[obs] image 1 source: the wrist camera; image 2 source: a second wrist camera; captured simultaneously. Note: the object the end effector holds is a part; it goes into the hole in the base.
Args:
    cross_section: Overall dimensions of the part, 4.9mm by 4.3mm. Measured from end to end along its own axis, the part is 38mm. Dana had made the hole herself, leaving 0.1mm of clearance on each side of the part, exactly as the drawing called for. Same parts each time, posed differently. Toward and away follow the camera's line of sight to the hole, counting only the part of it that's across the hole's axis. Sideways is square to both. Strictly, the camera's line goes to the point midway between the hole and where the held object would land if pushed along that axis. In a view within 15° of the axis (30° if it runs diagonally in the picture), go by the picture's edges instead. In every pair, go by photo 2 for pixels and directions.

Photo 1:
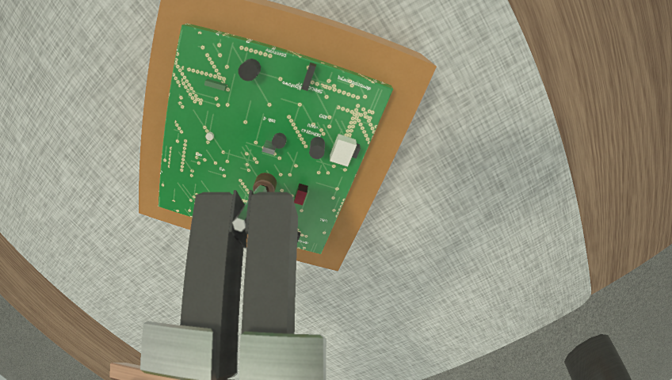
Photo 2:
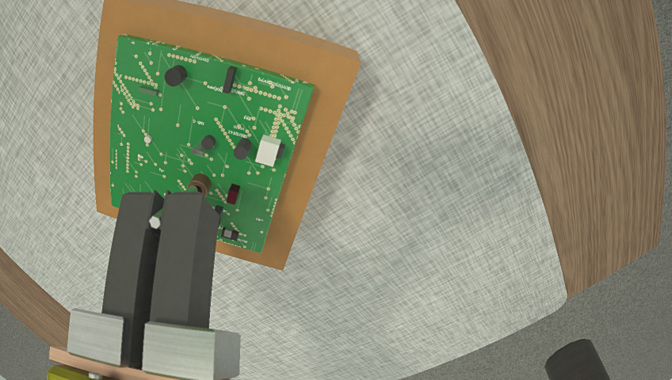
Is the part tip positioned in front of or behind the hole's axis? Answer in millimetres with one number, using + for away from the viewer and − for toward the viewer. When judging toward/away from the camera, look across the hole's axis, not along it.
-2
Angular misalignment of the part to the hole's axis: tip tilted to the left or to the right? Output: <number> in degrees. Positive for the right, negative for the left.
9
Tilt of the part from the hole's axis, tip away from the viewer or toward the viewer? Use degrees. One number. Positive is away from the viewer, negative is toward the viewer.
12
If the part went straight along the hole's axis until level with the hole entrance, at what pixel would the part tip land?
(196, 185)
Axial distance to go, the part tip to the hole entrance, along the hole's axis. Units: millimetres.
4 mm

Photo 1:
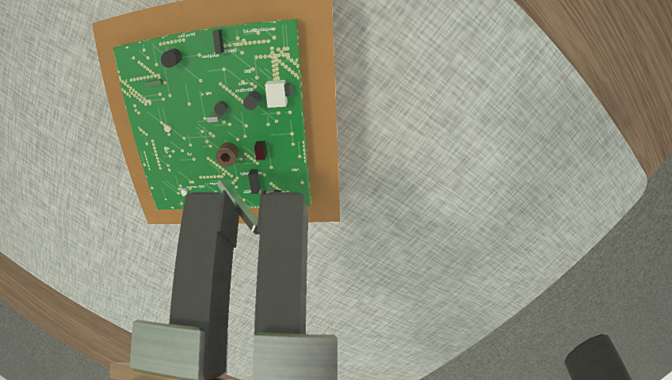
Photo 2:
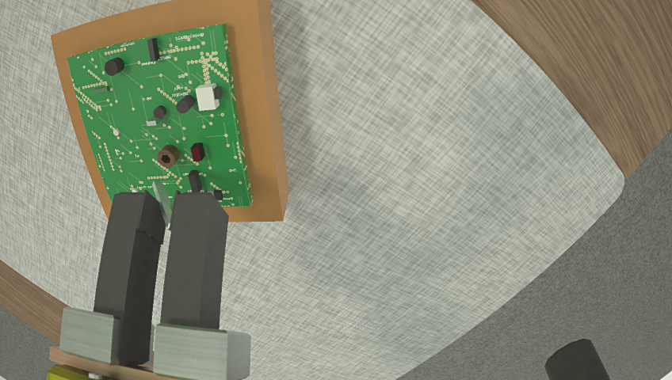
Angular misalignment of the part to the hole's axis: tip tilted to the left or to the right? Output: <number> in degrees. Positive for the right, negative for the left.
-22
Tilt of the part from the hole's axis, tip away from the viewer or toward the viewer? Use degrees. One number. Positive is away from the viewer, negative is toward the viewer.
28
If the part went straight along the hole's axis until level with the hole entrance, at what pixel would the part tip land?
(173, 162)
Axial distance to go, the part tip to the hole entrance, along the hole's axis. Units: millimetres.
19 mm

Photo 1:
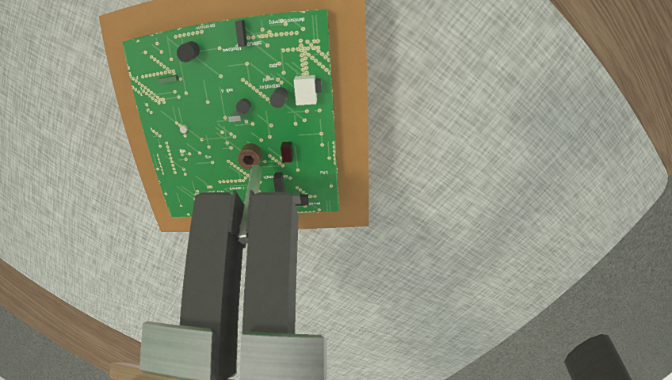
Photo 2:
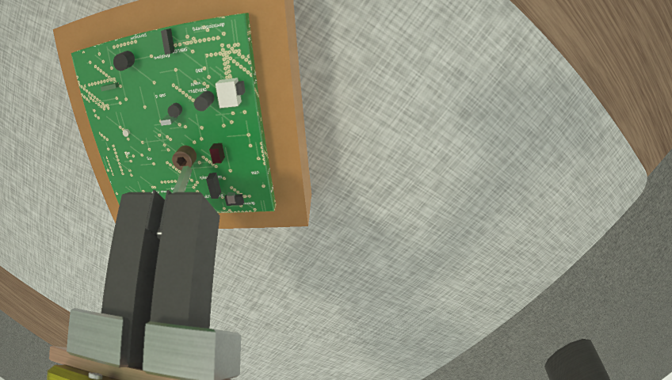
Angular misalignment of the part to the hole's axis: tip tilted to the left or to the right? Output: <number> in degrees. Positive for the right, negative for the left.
-9
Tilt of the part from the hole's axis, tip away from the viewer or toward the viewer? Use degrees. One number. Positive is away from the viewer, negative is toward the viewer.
-6
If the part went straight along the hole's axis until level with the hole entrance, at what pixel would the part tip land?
(191, 164)
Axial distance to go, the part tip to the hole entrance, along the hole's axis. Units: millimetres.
5 mm

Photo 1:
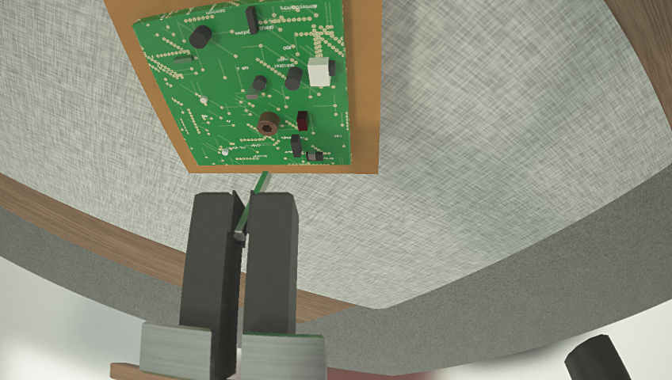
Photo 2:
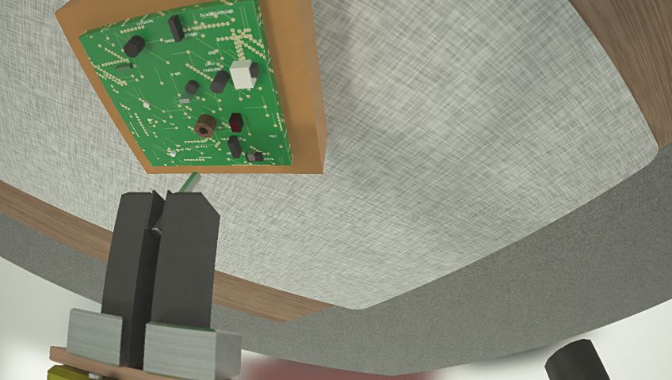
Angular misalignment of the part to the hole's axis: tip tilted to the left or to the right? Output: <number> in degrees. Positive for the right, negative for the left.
11
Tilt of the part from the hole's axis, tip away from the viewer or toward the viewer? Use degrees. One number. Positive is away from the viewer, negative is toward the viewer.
15
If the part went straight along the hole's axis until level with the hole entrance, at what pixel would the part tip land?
(213, 134)
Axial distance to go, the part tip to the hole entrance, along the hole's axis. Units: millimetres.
25 mm
